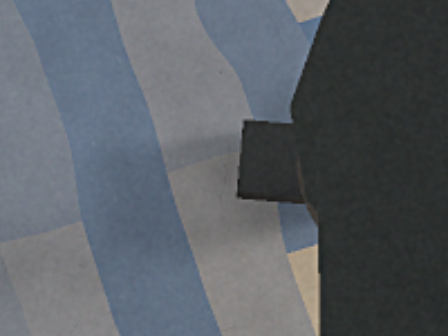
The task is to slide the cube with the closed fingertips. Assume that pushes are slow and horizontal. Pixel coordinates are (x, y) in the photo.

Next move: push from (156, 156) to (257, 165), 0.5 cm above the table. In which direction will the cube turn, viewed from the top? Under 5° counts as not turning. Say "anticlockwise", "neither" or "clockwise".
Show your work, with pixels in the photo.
In the photo, it goes mostly right.
The center of mass is at (274, 163).
The push's line passes through the center of mass.
Pushing right, through the center of mass, slides it with almost no turn.
Answer: neither
